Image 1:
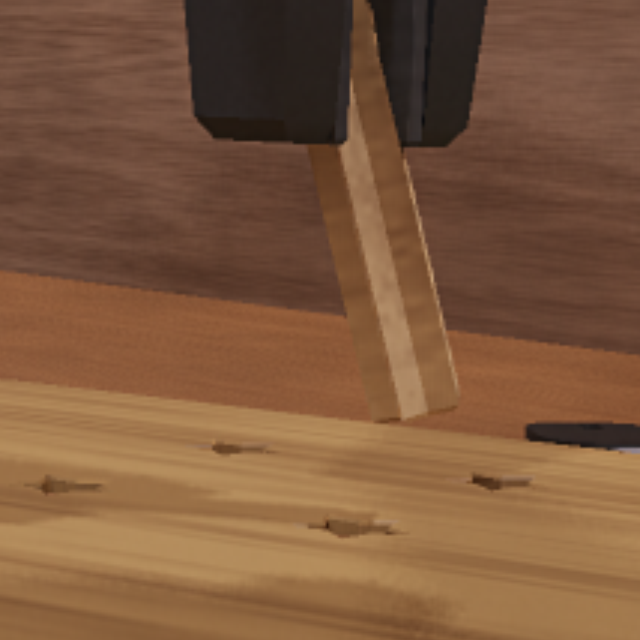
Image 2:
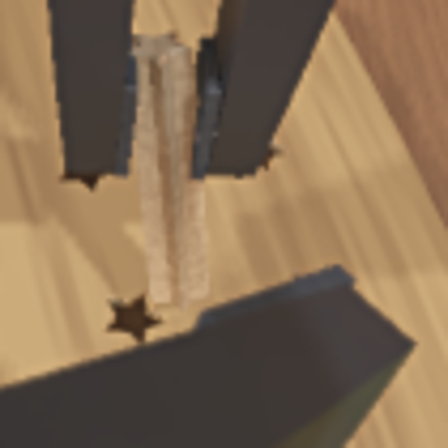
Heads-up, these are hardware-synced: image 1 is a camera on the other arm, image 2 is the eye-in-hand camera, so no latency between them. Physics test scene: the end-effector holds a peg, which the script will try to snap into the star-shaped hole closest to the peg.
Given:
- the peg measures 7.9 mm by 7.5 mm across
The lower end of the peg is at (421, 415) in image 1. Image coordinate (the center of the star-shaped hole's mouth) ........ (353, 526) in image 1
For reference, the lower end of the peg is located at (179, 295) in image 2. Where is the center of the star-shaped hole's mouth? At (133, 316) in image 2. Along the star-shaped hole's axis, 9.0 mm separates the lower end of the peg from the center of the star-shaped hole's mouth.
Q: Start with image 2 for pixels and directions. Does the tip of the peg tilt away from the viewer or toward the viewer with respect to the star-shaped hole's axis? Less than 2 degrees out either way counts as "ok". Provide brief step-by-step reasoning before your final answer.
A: If it were straight, the peg would be seen about 36° from end-on
It's seen about 47° from end-on
Its top leans 47 - 36 = 11° away from the viewer, so its tip points toward the viewer
=> toward

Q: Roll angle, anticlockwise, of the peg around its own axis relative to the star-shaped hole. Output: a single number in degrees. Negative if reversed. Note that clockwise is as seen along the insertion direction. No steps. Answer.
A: -12

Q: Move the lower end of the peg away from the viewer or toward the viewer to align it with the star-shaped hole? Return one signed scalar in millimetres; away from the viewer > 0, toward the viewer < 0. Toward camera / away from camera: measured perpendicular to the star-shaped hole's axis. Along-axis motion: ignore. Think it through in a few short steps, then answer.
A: Image 2: tip at (179, 295), star-shaped hole at (133, 316)
Image 1: tip at (421, 415), star-shaped hole at (353, 526)
Let g be the gap along the axis, d the offset away from image 2's camera, and s the offset to the right in image 2
s ≈ 5.7 mm
In image 2 it looks 3.9 mm out along the axis: 0.57 g + 0.82 d - 0.02 s = 3.9
In image 1 it looks 9.3 mm out along the axis: 0.98 g + 0.15 d + 0.12 s = 9.3
Solving: g = 9.0 mm, d = -1.4 mm
=> 1.4

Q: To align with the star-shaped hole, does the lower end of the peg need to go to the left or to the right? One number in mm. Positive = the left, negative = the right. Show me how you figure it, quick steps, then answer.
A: Tip at (179, 295), star-shaped hole at (133, 316)
Gap along the axis ≈ 9.0 mm
Pushed straight in, it lands at (171, 331)
Its miss has a component of 40.0 px to the right
Scale that way ≈ 7.07 px/mm
Offset = 40.0 / 7.07 = 5.7 mm
=> 5.7
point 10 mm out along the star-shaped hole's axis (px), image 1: (358, 404)
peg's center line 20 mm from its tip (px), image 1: (365, 175)
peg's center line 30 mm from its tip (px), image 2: (164, 111)
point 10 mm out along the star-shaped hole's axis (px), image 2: (140, 275)
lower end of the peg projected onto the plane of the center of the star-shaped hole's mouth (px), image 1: (416, 523)
